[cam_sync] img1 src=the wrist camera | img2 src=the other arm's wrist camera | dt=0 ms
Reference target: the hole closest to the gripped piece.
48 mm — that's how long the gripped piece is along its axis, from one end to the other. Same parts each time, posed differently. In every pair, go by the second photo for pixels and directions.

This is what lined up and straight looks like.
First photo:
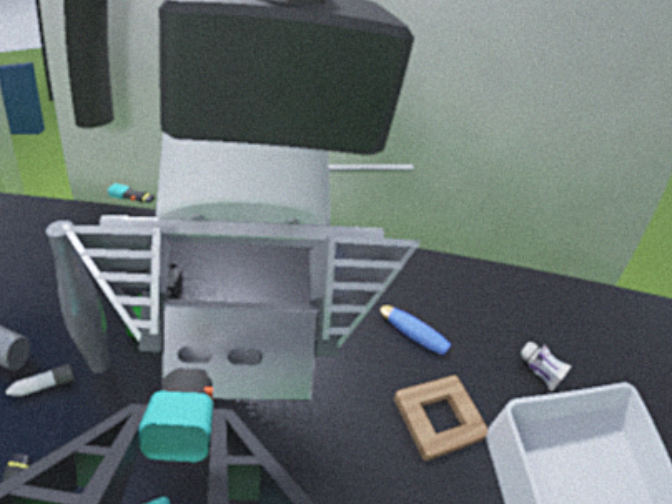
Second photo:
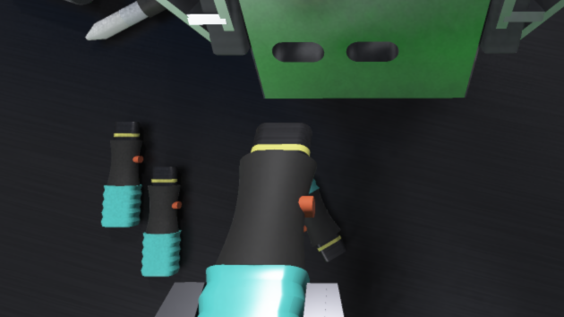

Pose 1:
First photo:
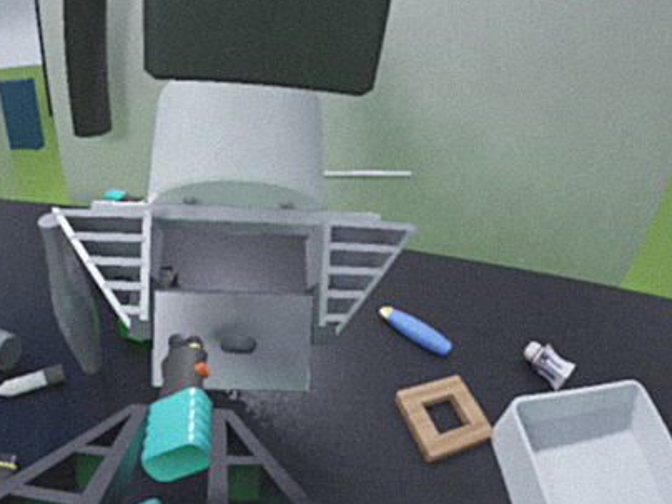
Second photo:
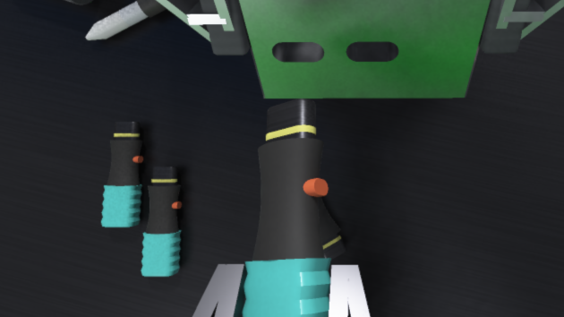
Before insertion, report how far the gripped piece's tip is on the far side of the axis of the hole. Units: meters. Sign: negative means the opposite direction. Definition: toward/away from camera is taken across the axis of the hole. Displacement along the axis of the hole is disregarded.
-0.0034

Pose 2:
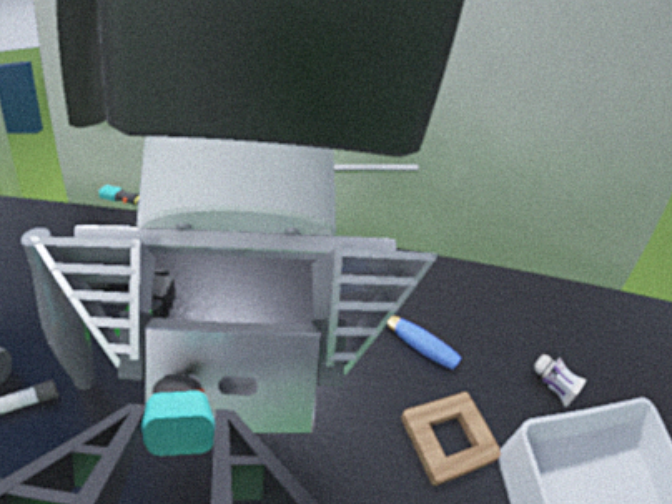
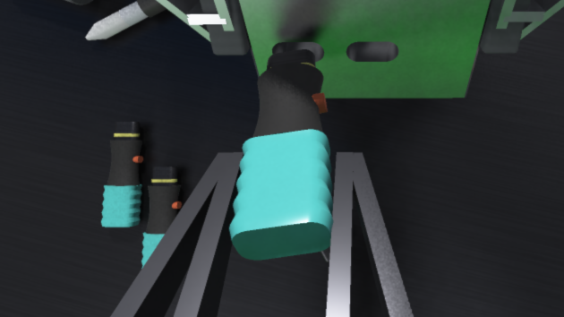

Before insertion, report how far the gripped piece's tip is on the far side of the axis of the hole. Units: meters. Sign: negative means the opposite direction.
-0.0011
